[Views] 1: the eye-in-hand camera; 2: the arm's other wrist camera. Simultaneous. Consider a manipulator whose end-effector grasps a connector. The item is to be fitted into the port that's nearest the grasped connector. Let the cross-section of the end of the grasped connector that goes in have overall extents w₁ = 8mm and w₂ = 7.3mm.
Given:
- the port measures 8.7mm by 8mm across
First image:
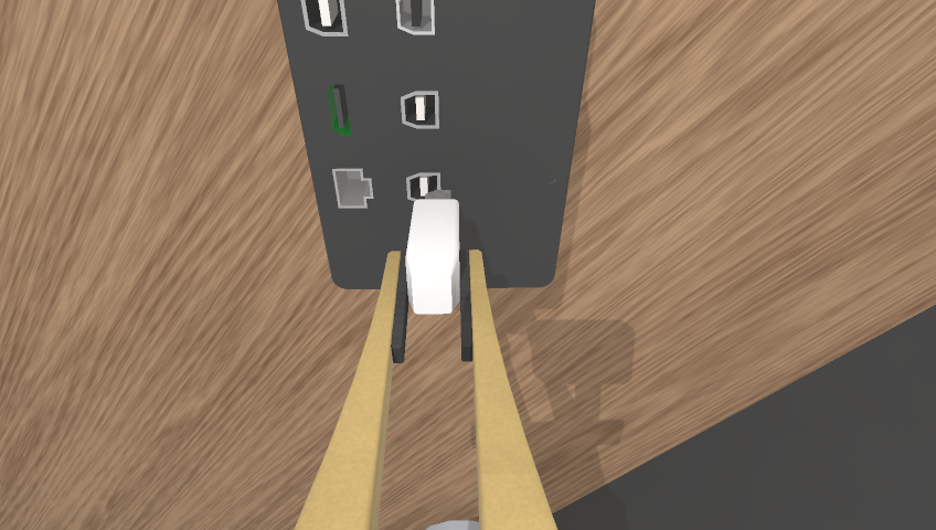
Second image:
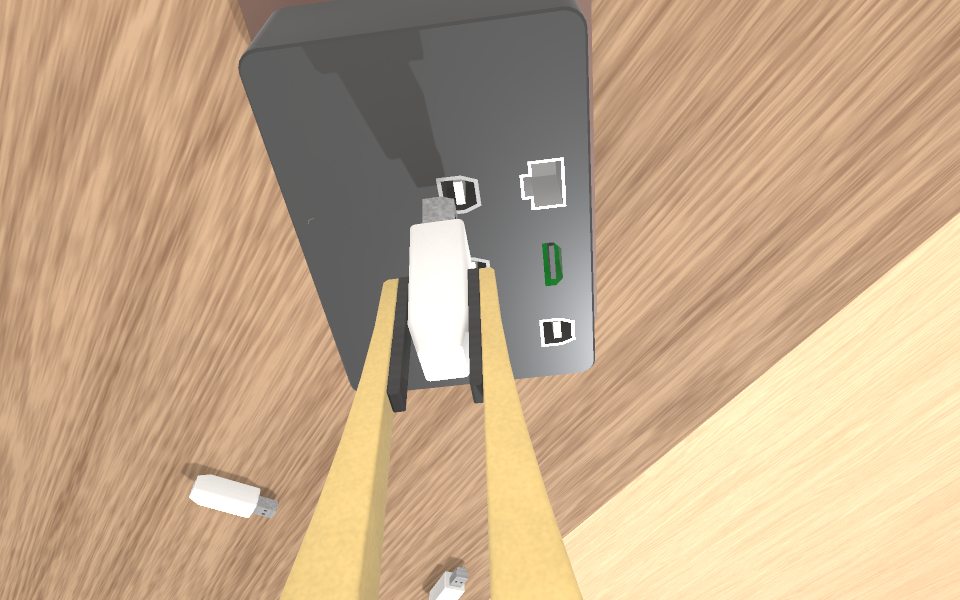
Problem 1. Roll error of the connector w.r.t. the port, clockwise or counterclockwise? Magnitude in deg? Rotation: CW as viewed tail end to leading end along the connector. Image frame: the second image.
1° counterclockwise

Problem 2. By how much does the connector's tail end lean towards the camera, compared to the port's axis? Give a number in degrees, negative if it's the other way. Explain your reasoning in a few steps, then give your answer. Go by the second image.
If it were straight, the connector would be seen about 32° from end-on
It's seen about 40° from end-on
Its tail end leans 40 - 32 = 8° farther from the camera, so its leading end points closer to the camera
Answer: -8

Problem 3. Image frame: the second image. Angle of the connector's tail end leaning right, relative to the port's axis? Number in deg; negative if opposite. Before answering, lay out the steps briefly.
Leading end at (440, 209)
30 mm back along its center line: (442, 301)
If it were straight, that would be at (437, 287)
The difference has a component of 5.2 px right
At about 4.85 px/mm, that's 5.2 / 4.85 = 1.1 mm
Its tail end leans asin(1.1 / 30) = 2° that way, so its leading end points left
Answer: 2
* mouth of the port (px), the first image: (423, 188)
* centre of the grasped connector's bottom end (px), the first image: (438, 202)
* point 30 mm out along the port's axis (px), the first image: (419, 252)
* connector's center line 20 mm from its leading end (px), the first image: (436, 236)
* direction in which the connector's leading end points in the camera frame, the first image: [-0.01, -0.54, 0.84]
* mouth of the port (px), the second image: (459, 195)
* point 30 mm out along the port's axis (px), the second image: (459, 267)
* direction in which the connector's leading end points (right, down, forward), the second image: [-0.05, -0.73, 0.69]
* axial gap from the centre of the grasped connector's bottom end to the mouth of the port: 6.5 mm
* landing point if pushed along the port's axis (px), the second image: (441, 195)
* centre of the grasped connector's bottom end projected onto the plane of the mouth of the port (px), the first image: (438, 190)
